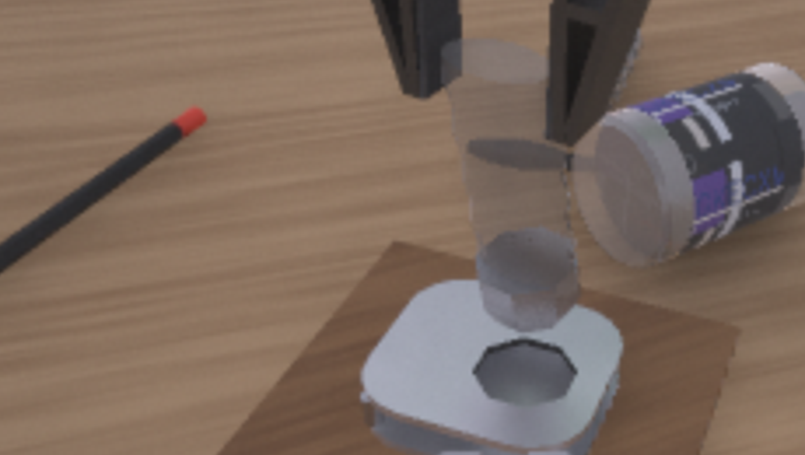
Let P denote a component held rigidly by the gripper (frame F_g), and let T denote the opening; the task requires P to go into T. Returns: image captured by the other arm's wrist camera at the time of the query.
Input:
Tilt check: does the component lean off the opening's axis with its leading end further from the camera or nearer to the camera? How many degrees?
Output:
further, 4°

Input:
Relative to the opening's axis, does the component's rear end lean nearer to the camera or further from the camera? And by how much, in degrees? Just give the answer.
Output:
nearer, 4°

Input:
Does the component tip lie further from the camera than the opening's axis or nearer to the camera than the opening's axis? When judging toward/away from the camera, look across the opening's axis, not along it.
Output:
further

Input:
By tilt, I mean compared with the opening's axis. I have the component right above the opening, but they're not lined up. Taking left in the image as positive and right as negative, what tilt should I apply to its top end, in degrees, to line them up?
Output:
-8°

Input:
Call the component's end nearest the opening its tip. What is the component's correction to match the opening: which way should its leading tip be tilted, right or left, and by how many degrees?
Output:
Left, 8 degrees

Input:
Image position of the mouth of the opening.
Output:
[525, 371]

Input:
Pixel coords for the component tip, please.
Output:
[532, 304]

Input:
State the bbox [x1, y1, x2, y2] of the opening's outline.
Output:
[474, 338, 576, 406]

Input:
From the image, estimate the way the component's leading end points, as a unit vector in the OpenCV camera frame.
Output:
[0.08, 0.67, 0.74]

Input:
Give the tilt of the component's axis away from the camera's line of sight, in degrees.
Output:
48°

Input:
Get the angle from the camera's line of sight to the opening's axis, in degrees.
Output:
48°

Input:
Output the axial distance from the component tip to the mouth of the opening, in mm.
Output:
18.1 mm

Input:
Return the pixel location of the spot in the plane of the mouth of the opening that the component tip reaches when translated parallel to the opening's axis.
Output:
[530, 359]

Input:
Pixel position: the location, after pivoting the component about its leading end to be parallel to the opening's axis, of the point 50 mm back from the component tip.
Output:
[539, 122]
